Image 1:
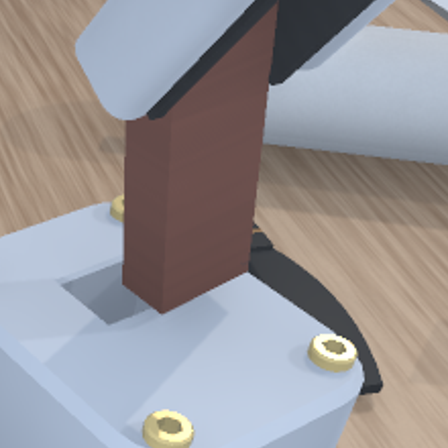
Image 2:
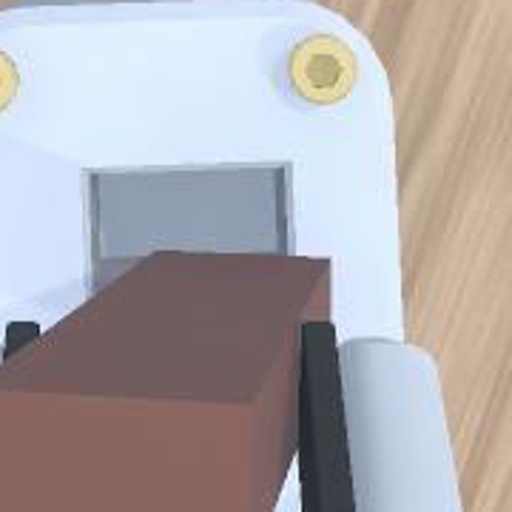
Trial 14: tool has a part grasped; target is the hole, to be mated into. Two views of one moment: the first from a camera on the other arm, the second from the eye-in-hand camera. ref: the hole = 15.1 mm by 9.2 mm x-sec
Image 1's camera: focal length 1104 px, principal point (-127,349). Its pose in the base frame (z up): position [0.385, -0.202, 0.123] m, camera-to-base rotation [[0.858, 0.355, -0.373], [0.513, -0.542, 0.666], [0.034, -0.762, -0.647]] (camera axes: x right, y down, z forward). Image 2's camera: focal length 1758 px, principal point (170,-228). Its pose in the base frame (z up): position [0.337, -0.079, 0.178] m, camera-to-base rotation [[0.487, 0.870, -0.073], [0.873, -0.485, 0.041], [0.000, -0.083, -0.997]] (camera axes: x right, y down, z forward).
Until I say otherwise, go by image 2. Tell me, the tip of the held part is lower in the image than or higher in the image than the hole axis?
lower

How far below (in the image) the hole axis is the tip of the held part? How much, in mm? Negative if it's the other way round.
+5

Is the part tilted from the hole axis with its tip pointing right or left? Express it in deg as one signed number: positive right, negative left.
+9

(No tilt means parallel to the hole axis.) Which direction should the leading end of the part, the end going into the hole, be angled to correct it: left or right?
left

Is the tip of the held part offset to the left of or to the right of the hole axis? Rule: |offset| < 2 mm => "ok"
right

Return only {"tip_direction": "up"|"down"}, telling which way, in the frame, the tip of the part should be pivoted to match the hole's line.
{"tip_direction": "up"}

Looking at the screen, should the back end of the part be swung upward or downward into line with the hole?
downward

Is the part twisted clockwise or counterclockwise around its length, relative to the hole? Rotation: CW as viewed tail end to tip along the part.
clockwise
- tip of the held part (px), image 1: (184,278)
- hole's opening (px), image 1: (130,282)
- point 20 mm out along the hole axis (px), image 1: (162,142)
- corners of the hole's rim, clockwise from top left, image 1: (60,281), (149,247), (200,284), (109,321)
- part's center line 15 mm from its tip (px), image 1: (191,174)
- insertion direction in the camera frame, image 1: [-0.03, 0.76, 0.65]
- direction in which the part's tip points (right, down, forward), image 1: [0.13, 0.74, 0.66]
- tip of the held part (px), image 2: (242,304)
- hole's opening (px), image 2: (189,232)
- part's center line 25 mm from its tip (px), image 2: (194,366)
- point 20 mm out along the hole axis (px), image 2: (192,287)
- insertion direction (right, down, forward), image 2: [0.00, 0.08, 1.00]
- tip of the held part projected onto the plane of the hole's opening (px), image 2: (241,297)
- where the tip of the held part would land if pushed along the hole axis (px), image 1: (180,294)

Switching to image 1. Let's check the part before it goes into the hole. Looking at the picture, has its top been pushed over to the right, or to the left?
Left
